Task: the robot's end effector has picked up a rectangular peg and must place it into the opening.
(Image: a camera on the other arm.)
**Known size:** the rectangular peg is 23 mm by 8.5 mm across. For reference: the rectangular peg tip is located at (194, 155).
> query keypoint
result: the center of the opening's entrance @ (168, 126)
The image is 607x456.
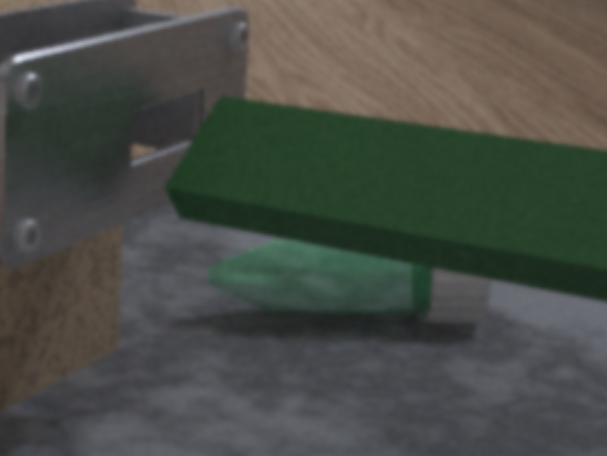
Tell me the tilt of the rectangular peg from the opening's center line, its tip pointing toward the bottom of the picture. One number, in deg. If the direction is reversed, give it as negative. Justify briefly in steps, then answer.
Tip at (194, 155)
50 mm back along its center line: (450, 198)
If it were straight, that would be at (452, 205)
The difference has a component of 6.8 px toward the top of the picture
At about 6.04 px/mm, that's 6.8 / 6.04 = 1.1 mm
Its tail end leans asin(1.1 / 50) = 1° that way, so its tip points toward the bottom of the picture
Answer: 1
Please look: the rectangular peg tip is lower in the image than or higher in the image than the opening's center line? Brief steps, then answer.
Tip at (194, 155), opening at (168, 126)
Gap along the axis ≈ 6.3 mm
Pushed straight in, it lands at (165, 149)
Its miss has a component of 23.7 px toward the bottom of the picture
Scale that way ≈ 5.4 px/mm
Offset = 23.7 / 5.4 = 4.4 mm
Answer: Lower
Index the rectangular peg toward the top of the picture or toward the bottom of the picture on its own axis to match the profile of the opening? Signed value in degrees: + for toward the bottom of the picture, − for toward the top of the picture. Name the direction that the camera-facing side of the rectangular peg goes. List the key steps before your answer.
Across its tip, its midline runs from (169, 197) to (219, 115)
Matched to the opening, that would run from (163, 166) to (224, 145)
So it's rolled about 36° toward the bottom of the picture
Answer: -36
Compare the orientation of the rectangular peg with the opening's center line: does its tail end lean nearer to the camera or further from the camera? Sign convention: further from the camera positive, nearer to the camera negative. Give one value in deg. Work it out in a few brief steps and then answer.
If it were straight, the rectangular peg would be seen about 61° from end-on
It's seen about 59° from end-on
Its tail end leans 61 - 59 = 2° nearer to the camera, so its tip points further from the camera
Answer: -2
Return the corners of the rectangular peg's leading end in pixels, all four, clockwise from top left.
(214, 103), (223, 126), (174, 208), (163, 186)
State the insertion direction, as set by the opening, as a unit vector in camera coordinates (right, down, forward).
[-0.85, -0.18, 0.50]
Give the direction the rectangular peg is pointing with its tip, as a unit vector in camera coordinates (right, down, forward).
[-0.84, -0.15, 0.53]
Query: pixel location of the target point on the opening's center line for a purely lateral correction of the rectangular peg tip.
(198, 131)
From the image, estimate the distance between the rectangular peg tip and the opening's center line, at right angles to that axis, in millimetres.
4.4 mm
